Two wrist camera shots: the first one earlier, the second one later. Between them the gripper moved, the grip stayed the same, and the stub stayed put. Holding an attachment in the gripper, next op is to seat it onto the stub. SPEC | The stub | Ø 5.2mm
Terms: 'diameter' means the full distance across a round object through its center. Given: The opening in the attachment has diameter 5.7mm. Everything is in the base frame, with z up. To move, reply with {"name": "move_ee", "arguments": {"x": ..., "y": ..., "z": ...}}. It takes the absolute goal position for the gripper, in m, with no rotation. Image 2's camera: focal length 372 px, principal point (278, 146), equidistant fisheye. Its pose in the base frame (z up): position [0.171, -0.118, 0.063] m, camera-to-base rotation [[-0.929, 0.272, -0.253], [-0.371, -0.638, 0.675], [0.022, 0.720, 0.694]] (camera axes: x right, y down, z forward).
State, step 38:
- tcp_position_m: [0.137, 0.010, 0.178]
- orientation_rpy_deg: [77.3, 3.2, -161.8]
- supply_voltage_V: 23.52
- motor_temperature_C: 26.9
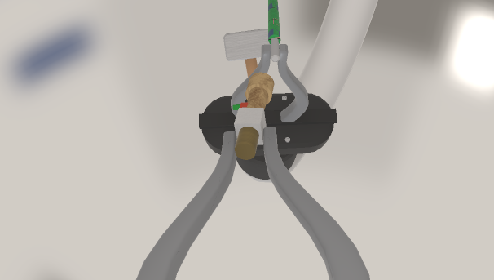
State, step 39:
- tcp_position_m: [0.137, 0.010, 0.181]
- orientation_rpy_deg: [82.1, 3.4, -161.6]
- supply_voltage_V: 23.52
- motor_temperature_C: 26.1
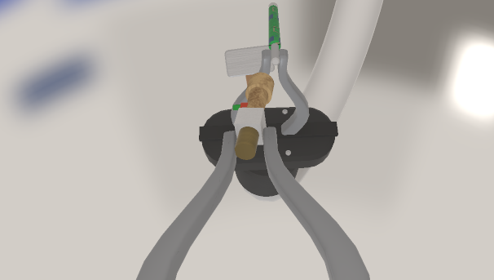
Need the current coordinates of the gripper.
[0.137, 0.010, 0.181]
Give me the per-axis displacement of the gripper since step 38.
[0.000, 0.000, 0.003]
